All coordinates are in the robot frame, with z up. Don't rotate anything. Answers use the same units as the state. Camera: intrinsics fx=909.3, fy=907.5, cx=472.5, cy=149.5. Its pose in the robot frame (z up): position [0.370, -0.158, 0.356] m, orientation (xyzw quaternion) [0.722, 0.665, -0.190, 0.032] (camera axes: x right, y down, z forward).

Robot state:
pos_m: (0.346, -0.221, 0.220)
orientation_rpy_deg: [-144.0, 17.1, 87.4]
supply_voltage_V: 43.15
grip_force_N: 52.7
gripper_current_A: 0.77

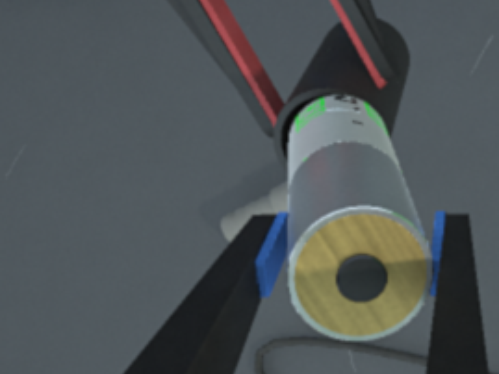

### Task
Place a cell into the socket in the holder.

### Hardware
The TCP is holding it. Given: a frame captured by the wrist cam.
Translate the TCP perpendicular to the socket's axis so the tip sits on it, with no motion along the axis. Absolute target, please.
(0.347, -0.224, 0.220)
